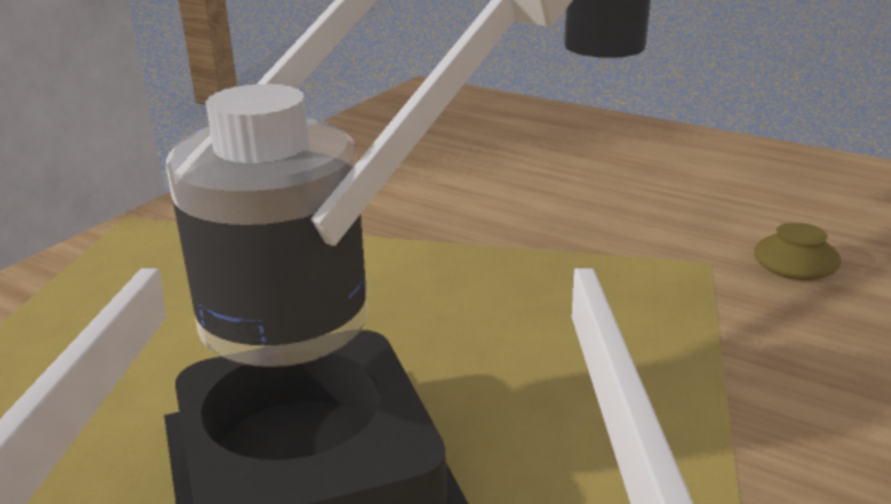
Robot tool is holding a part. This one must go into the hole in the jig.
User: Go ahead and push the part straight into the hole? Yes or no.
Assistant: Yes. It's lined up and straight, so push it straight in.
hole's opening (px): (291, 400)
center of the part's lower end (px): (284, 322)
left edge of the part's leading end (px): (206, 332)
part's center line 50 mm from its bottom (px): (262, 156)
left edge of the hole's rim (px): (201, 414)
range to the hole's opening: 26.8 cm
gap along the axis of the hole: 27 mm
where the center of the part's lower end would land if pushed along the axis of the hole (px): (294, 396)
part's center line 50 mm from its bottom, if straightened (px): (262, 156)
